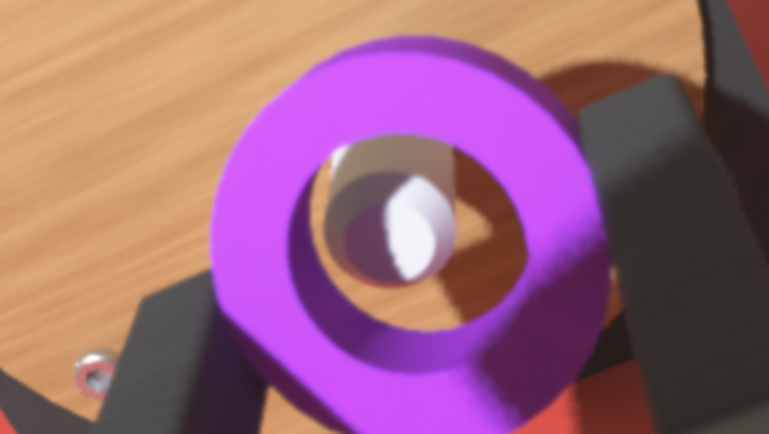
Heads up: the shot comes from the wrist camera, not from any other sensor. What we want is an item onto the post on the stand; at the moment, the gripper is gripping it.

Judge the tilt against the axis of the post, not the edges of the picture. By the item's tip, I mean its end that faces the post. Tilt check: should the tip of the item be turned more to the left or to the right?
left

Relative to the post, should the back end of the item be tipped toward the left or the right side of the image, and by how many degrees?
Toward the right side, 8 degrees

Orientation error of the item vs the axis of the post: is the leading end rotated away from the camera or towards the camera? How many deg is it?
Away, 13°

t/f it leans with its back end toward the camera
true

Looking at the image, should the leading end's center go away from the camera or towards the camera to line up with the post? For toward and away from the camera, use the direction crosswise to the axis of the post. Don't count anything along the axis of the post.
Away

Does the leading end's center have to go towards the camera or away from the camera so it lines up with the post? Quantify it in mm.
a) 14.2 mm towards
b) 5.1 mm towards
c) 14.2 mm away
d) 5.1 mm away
d

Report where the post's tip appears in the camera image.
(388,243)

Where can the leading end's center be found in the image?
(421,219)

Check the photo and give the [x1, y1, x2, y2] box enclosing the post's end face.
[343, 203, 433, 282]

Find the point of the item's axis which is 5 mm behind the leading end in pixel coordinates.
(412,239)

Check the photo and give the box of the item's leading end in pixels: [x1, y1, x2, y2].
[241, 34, 610, 402]

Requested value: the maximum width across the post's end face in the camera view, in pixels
90 px

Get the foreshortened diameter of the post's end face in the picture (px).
79 px

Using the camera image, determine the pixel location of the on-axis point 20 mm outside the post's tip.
(379,395)

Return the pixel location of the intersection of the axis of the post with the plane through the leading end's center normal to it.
(387,270)

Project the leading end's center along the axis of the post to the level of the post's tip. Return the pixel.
(421,193)
